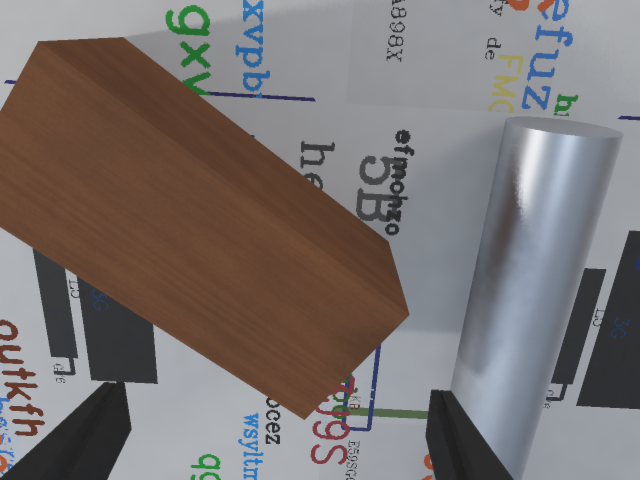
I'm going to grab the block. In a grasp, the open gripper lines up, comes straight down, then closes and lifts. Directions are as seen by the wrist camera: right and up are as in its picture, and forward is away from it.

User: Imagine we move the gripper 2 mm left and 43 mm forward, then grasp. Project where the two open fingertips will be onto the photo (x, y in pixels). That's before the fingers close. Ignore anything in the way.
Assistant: (170, 364) and (395, 369)

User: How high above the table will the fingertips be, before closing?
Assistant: 35 mm

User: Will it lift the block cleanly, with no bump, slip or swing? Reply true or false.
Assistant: false
